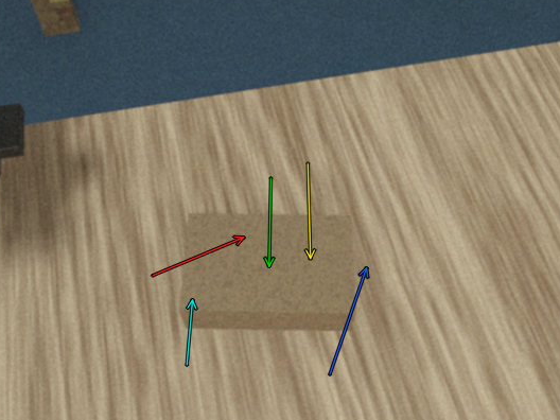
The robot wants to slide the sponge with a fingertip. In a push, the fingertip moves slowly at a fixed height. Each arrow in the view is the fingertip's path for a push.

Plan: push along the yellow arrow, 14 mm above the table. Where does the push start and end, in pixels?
From [307, 163] to [310, 258]

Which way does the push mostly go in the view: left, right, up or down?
down

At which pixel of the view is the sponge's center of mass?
[268, 271]

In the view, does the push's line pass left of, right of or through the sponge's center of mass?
Right of it

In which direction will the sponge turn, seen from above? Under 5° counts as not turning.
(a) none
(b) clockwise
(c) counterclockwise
b
